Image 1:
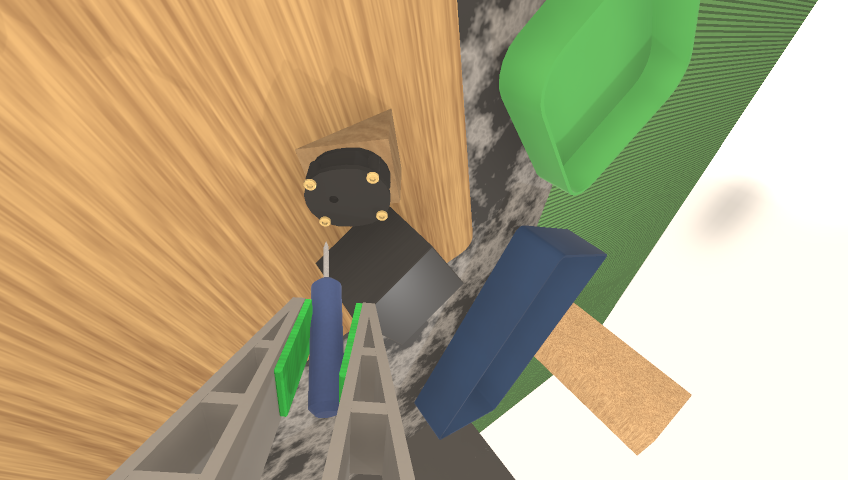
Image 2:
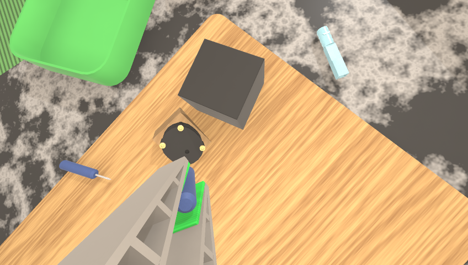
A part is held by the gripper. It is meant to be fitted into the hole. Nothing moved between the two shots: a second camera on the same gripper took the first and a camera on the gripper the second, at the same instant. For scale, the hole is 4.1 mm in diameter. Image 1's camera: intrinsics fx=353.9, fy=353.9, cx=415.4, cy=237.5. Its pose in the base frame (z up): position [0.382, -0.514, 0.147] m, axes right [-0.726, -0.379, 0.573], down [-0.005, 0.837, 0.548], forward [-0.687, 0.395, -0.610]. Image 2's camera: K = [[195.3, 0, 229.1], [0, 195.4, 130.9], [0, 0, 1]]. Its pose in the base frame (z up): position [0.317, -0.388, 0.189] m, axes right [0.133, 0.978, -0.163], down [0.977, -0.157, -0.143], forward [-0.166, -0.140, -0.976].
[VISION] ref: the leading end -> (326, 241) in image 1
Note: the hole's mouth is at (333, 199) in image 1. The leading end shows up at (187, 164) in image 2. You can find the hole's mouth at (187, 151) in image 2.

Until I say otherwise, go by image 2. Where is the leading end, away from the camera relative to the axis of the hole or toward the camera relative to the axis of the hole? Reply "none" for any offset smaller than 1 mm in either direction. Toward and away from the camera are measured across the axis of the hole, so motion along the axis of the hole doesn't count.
none
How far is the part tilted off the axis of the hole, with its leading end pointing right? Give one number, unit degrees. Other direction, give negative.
2
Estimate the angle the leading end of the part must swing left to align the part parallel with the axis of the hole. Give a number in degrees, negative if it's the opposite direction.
2
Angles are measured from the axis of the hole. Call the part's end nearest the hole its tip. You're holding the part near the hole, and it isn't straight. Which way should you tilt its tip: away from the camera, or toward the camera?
toward
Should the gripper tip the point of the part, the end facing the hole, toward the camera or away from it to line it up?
Toward the camera
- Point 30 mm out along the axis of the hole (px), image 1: (323, 250)
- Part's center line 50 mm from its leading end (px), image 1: (326, 368)
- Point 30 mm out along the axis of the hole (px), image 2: (188, 166)
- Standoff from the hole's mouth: 26.1 mm
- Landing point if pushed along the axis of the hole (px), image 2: (186, 151)
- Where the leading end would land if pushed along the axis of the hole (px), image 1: (334, 198)
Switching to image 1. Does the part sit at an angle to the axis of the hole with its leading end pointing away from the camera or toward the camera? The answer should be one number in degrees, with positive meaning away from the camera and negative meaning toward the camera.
-1
